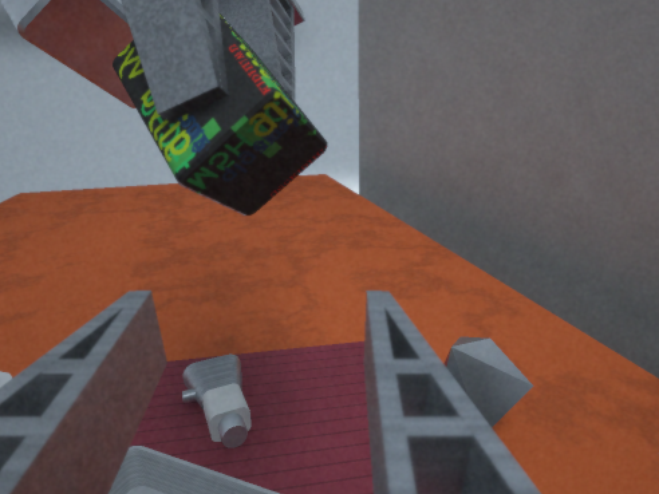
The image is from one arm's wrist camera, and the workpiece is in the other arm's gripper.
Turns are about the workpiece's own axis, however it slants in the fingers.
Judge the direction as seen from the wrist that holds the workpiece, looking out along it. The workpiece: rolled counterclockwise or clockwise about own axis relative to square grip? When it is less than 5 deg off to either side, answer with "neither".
neither
